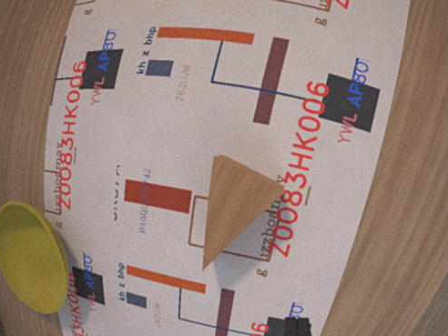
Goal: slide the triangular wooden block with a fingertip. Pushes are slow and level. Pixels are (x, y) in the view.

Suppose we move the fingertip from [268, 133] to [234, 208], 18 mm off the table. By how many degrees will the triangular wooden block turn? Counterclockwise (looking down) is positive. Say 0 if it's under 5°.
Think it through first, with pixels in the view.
In the view, it goes mostly down.
The center of mass is at [235, 203].
The push's line passes through the center of mass.
Pushing down, through the center of mass, slides it with almost no turn.
Answer: 0
